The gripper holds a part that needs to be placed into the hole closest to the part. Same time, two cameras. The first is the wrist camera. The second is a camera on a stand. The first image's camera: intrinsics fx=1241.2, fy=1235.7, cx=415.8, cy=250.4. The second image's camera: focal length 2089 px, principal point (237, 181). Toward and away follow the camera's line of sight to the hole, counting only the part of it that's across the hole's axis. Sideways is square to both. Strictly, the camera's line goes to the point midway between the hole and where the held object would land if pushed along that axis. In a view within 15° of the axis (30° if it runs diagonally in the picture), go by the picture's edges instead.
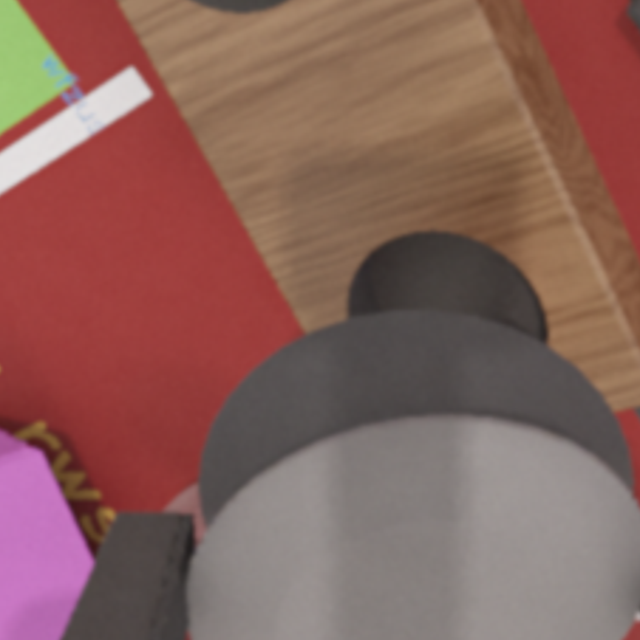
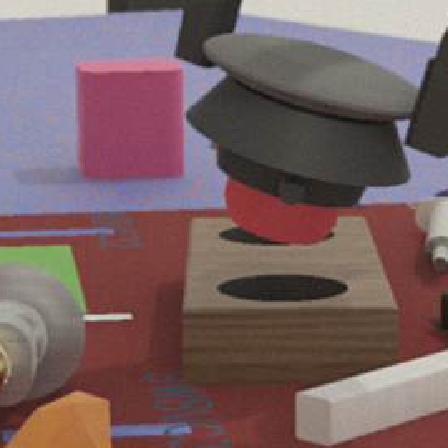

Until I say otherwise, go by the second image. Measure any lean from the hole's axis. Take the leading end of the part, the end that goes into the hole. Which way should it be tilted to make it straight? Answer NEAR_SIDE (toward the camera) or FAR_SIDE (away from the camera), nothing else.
NEAR_SIDE
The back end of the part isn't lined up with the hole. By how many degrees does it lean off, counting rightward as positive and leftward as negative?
+16°
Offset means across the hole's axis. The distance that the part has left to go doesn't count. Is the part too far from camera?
No
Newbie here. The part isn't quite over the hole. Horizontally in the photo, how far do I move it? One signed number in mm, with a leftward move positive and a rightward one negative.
-1.9 mm
